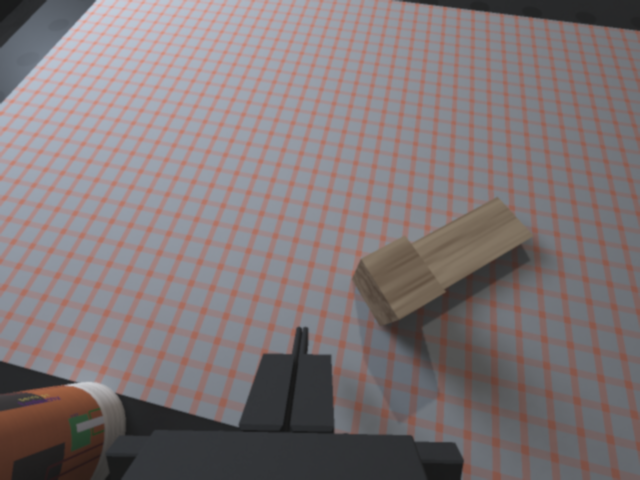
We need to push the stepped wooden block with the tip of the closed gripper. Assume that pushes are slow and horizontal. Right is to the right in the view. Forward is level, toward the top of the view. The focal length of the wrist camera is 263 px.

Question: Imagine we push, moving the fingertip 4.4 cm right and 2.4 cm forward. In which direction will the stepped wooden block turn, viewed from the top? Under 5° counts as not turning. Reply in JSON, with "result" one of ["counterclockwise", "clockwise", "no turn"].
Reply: {"result": "no turn"}

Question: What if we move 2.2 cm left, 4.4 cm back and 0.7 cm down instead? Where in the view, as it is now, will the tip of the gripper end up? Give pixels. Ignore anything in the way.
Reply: [255, 431]

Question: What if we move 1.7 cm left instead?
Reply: [270, 335]

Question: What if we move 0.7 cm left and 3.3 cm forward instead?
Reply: [291, 274]

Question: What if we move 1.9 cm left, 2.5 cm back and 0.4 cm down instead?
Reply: [264, 386]

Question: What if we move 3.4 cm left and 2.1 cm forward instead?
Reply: [243, 295]

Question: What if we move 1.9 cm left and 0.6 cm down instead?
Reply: [268, 334]

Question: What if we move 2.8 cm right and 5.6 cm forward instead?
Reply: [349, 237]
